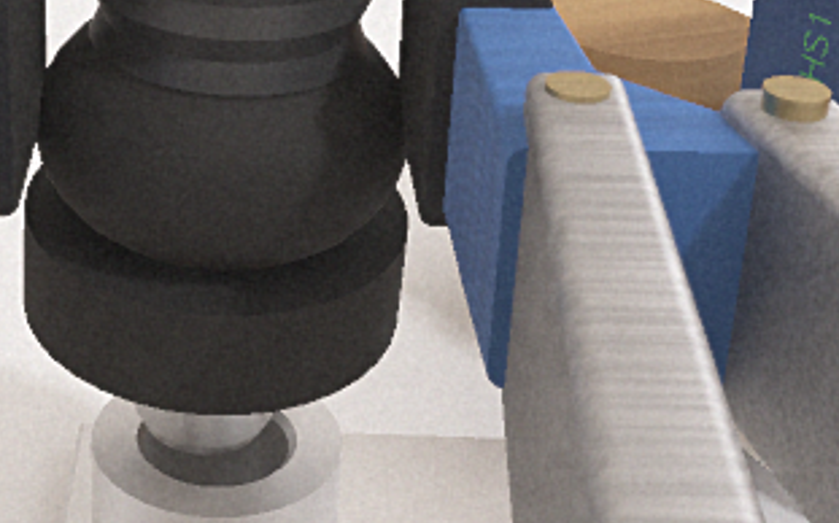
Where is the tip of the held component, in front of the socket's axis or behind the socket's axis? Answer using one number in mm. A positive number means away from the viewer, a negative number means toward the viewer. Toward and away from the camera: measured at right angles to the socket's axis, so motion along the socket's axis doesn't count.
1.7
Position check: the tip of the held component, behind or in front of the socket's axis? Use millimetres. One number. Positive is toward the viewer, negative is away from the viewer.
-1.7
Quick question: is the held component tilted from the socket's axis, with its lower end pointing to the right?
No
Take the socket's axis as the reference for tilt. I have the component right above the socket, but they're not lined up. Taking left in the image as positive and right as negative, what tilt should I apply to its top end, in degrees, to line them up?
2°
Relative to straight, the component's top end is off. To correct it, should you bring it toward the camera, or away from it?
away
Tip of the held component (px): (203, 416)
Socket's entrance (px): (216, 436)
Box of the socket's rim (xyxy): [144, 395, 288, 481]
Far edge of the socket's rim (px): (217, 395)
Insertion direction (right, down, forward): [-0.02, 0.93, 0.37]
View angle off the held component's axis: 53°
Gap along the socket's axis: 1.4 mm
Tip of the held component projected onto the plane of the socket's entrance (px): (202, 427)
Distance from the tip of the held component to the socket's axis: 2.3 mm
